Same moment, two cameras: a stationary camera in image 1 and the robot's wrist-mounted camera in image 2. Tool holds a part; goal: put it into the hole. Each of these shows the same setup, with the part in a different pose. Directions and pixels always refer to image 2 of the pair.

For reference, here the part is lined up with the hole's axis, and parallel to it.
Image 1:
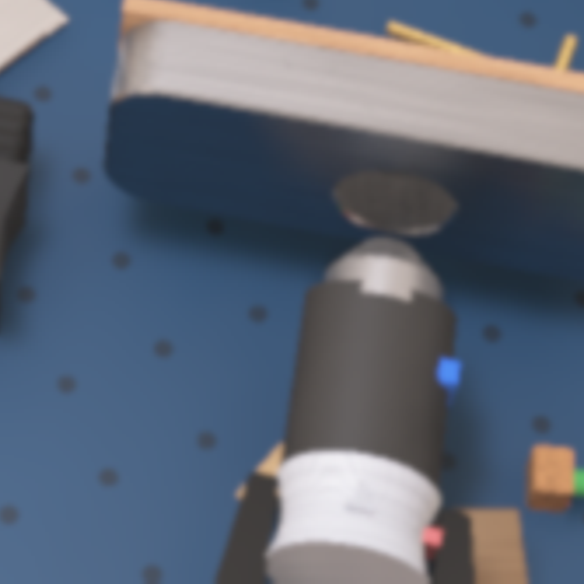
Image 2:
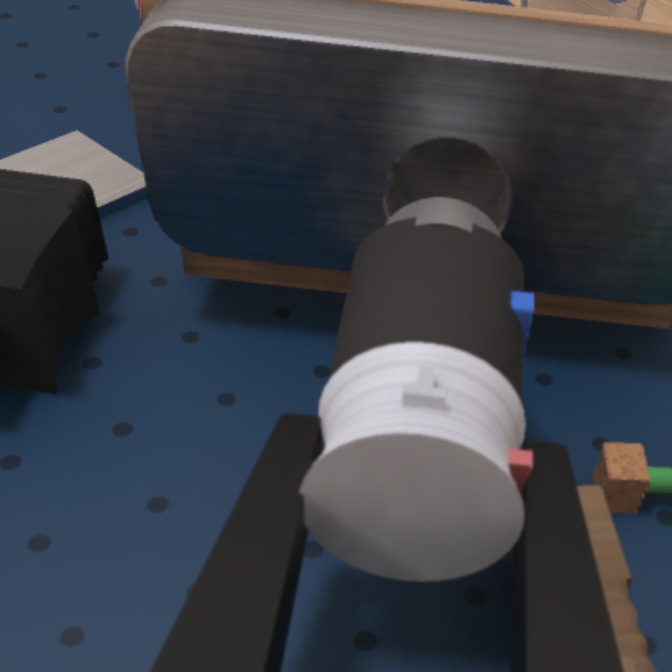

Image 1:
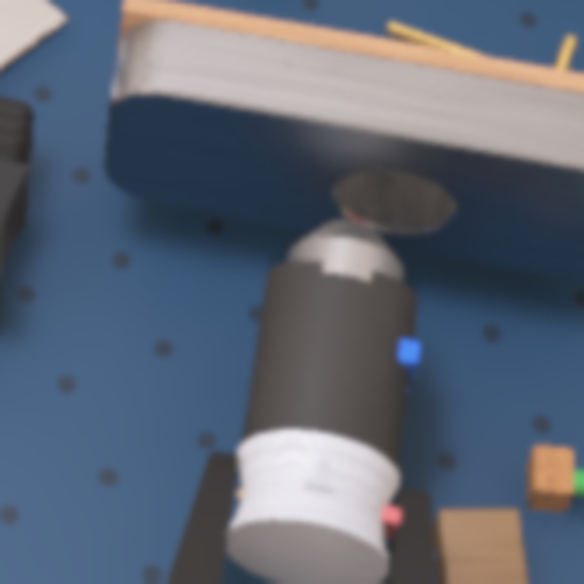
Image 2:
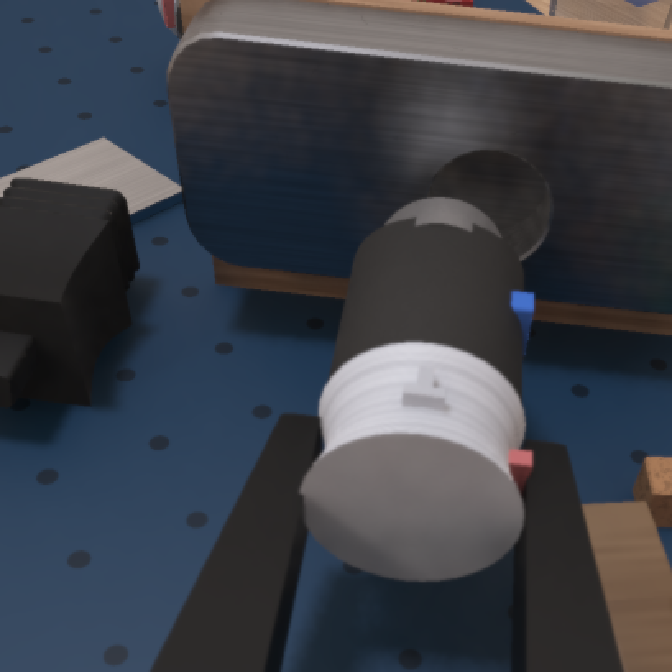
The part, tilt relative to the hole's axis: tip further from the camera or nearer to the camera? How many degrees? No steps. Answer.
0°
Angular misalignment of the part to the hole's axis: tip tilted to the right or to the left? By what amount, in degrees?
0°

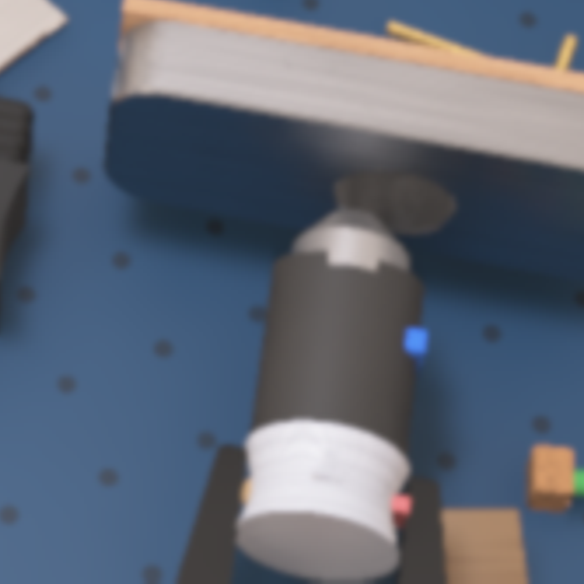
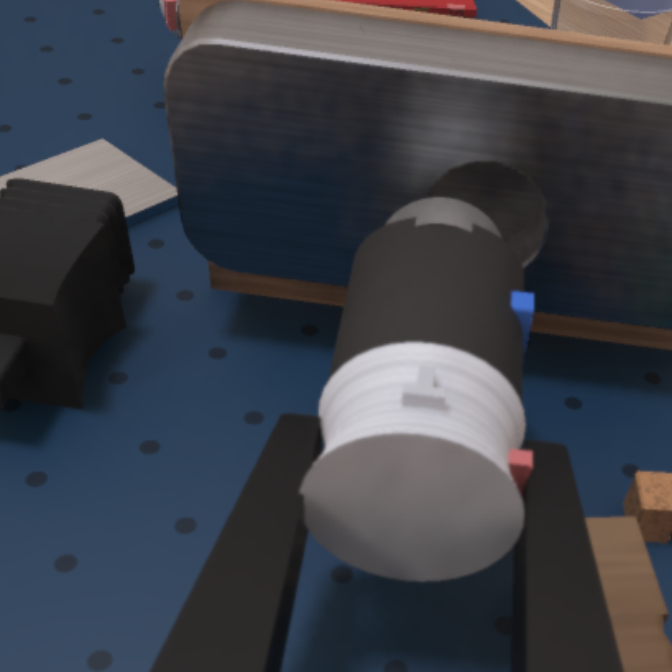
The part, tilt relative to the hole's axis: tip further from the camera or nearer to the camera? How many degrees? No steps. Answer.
0°
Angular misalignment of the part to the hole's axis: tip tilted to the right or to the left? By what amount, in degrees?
left, 1°

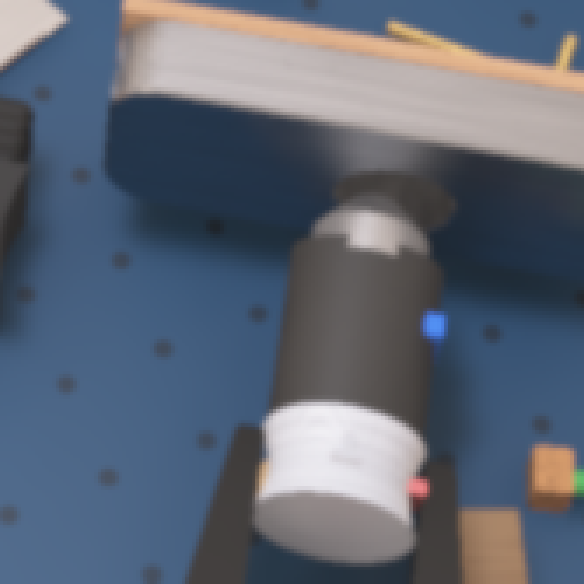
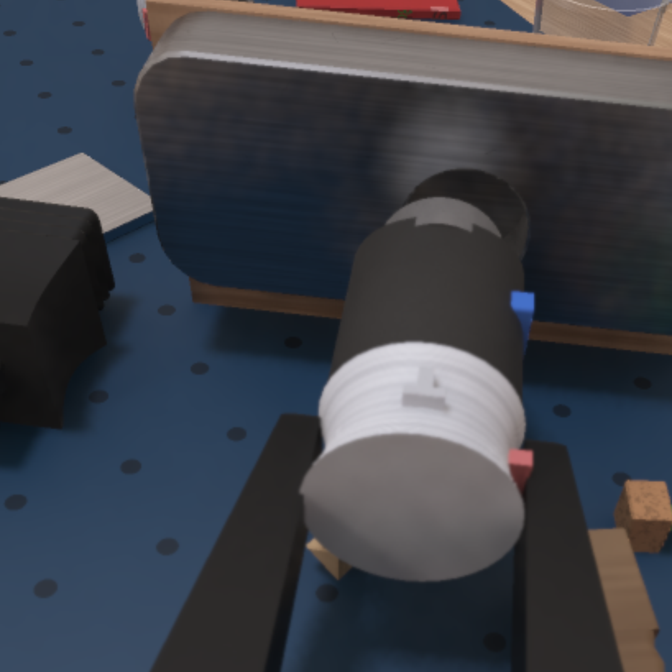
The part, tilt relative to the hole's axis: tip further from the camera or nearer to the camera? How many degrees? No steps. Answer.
0°
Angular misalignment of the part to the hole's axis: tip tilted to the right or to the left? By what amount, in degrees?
0°

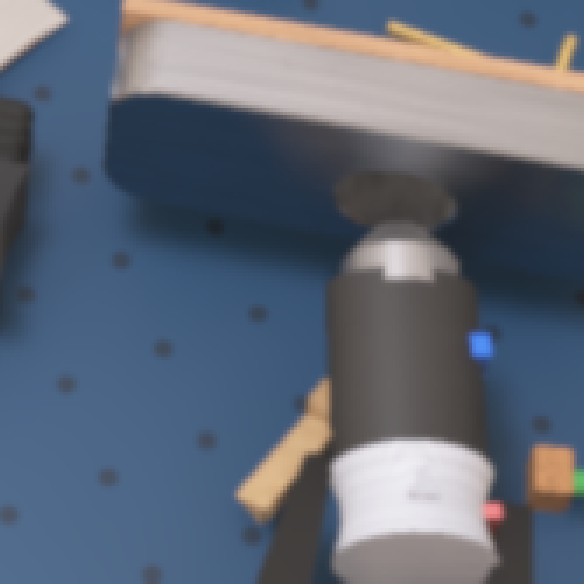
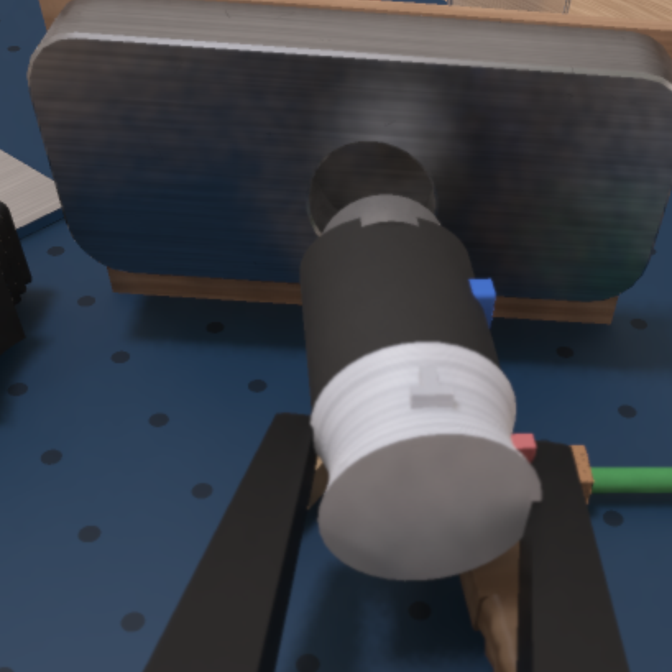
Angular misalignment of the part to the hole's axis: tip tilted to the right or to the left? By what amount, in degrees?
left, 9°
